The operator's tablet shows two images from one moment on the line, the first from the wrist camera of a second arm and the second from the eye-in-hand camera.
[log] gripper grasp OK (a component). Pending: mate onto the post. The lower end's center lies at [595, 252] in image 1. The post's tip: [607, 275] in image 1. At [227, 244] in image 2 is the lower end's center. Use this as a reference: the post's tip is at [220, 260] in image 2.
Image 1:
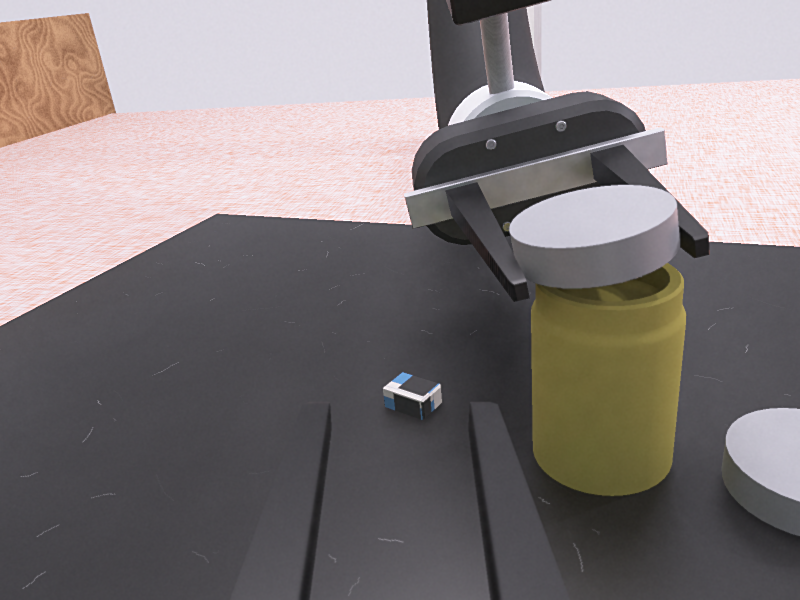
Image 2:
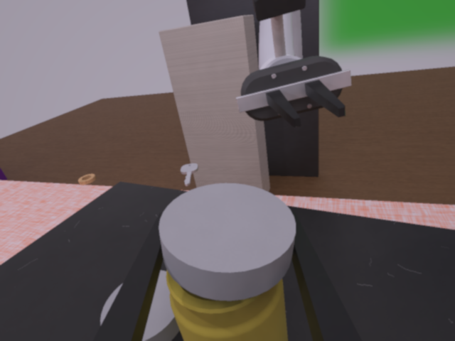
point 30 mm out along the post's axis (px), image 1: [610, 194]
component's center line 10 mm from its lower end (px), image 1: [591, 226]
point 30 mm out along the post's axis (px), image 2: [208, 206]
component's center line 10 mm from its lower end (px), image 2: [227, 226]
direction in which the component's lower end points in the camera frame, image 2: [0.00, 0.87, 0.48]
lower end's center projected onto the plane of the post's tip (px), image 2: [230, 259]
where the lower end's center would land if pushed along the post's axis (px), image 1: [594, 276]
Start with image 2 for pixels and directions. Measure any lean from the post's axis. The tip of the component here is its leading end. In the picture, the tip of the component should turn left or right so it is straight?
right
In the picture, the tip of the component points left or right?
left
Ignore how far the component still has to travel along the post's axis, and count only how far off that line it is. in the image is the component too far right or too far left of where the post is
too far right
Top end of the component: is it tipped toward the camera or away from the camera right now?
toward
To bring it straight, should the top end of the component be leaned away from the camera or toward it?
Lean it 3 degrees away from the camera.
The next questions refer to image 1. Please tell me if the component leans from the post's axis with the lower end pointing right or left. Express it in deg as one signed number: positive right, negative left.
+9
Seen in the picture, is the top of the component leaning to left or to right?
left
